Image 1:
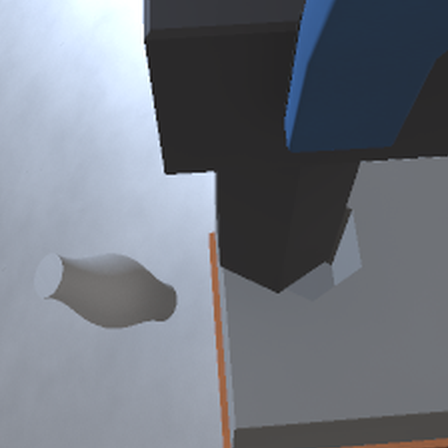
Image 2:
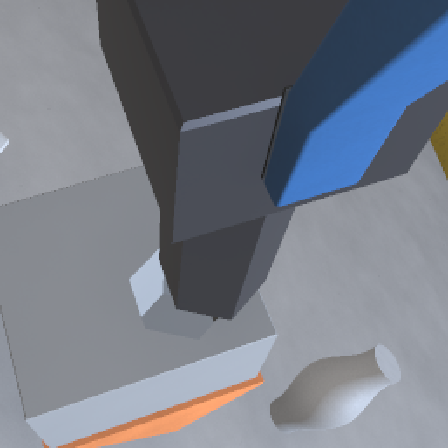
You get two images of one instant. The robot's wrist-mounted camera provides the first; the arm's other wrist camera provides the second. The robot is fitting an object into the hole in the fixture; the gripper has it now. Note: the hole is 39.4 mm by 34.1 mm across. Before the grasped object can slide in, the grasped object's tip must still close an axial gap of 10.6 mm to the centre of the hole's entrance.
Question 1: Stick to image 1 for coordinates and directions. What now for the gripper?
Move the object 10.9 mm to the right and 3.5 mm further from the camera. Then slide it straight in.
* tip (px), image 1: [271, 232]
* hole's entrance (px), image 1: [305, 241]
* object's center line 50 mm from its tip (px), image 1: [280, 161]
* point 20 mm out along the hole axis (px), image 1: [311, 218]
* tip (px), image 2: [212, 269]
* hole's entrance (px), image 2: [181, 289]
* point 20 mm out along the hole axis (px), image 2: [182, 269]
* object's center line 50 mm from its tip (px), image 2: [224, 208]
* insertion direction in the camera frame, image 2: [-0.02, 0.50, 0.87]
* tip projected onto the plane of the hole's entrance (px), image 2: [210, 280]
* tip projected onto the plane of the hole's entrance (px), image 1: [269, 244]

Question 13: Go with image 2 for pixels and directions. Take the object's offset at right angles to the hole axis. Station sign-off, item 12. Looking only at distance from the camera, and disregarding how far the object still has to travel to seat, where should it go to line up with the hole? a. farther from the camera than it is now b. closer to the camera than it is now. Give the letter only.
b
